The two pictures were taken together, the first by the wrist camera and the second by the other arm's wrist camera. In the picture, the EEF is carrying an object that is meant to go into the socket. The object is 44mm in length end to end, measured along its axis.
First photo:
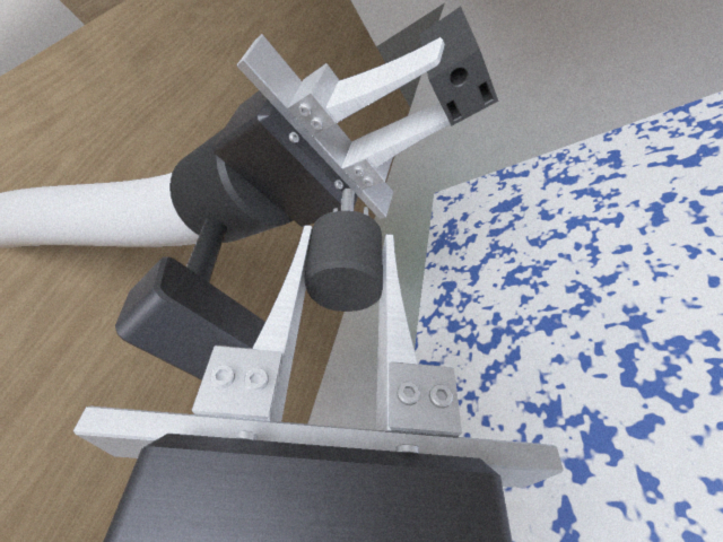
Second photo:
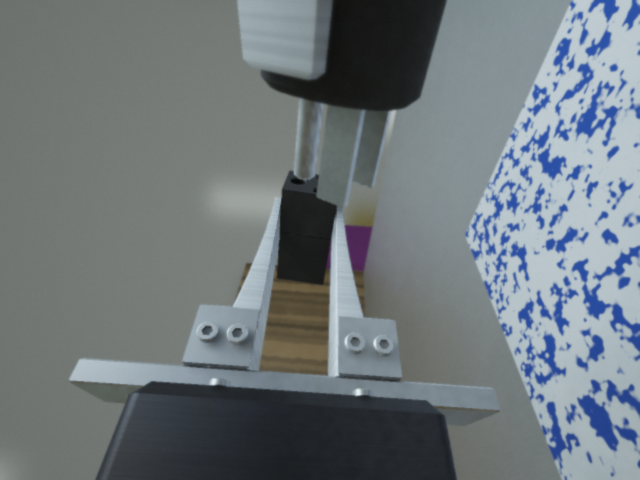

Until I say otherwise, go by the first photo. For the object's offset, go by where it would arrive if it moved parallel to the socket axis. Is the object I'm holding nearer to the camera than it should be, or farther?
It's farther than it should be.

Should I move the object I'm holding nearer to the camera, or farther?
I should move it nearer.

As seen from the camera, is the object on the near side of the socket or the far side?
far

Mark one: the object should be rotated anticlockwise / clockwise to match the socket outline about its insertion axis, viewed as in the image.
anticlockwise

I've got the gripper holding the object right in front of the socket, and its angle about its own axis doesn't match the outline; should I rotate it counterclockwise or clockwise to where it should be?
Rotate it 28° counterclockwise.

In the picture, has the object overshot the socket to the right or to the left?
It has overshot to the left.
